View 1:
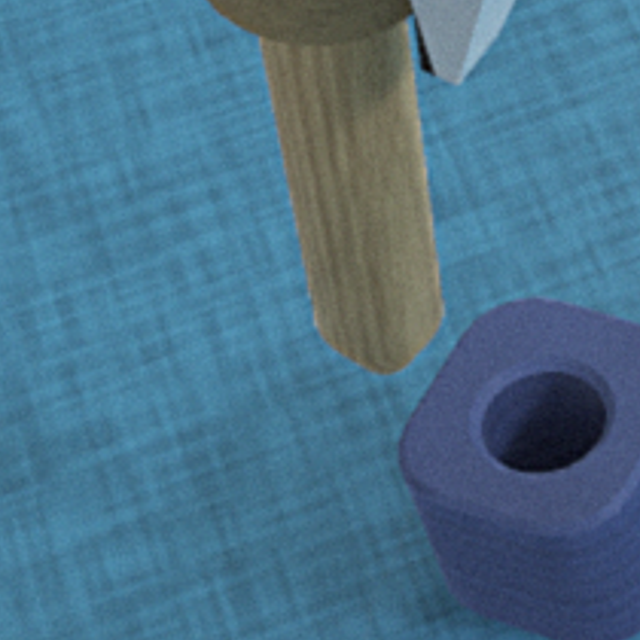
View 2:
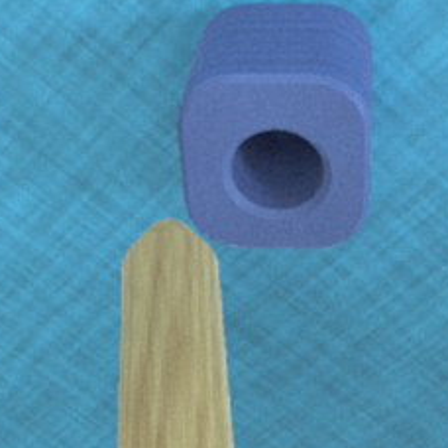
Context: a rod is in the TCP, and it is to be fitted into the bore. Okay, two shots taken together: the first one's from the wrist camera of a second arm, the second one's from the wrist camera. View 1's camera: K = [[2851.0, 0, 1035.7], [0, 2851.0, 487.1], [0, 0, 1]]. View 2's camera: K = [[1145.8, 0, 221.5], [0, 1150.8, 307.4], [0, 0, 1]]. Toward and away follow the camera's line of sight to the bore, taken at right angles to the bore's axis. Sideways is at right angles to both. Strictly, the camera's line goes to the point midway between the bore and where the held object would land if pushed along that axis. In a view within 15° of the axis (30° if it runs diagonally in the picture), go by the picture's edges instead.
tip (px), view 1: [385, 351]
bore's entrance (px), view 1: [541, 415]
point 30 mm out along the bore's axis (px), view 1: [486, 244]
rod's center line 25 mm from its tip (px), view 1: [363, 216]
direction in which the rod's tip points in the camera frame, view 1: [-0.11, 0.50, 0.86]
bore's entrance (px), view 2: [276, 174]
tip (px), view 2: [169, 235]
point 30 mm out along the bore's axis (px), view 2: [258, 302]
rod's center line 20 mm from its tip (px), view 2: [172, 324]
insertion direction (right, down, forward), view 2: [0.11, -0.63, 0.77]
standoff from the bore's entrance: 10.2 mm
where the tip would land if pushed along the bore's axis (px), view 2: [179, 196]
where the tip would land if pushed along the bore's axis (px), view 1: [407, 406]

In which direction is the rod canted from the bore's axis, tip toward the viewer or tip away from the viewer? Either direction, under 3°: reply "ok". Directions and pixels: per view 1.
away

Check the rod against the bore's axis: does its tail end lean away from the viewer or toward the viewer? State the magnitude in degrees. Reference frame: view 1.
7° toward

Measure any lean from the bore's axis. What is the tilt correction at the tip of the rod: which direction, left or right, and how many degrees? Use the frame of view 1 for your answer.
Right, 7°

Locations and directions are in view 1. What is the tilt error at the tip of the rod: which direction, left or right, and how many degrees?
Left, 7°

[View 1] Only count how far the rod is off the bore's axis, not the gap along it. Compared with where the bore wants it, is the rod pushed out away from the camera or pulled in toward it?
Pushed out

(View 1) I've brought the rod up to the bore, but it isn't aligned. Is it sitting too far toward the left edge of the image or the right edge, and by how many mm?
The left edge, 13.6 mm

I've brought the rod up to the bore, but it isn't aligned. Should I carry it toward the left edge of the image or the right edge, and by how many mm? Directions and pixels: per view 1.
The right edge, 13.6 mm

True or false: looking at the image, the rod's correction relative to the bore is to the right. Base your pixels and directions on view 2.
True

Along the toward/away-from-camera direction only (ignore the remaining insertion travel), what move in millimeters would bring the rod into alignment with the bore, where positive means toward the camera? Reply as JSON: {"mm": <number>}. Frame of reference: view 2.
{"mm": 7.2}
